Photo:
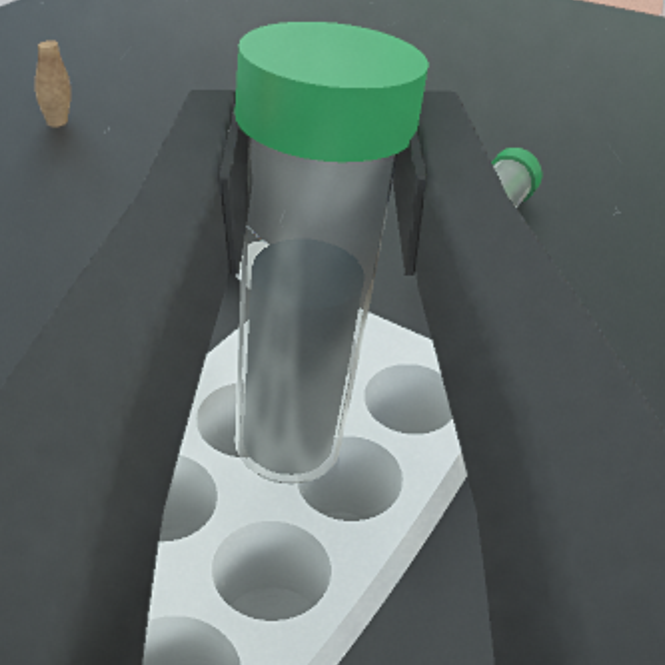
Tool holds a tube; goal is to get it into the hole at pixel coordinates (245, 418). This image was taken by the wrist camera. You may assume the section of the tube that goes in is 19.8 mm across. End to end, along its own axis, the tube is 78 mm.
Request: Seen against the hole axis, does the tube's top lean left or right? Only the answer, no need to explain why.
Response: Right

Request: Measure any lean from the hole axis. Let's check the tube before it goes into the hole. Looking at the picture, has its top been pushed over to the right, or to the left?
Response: Right

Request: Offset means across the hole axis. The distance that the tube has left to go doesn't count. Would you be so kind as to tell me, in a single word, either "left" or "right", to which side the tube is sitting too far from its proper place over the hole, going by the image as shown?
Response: right

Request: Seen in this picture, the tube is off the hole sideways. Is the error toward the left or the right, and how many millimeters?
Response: Toward the right, 8 mm

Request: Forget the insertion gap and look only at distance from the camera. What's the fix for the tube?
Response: Move it away from the camera.

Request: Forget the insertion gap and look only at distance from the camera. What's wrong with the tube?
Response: Too close to the camera.
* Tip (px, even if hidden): [287, 444]
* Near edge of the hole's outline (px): [245, 457]
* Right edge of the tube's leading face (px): [334, 444]
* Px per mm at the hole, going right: 4.4

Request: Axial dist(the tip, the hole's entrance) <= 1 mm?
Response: No
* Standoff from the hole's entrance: 18 mm
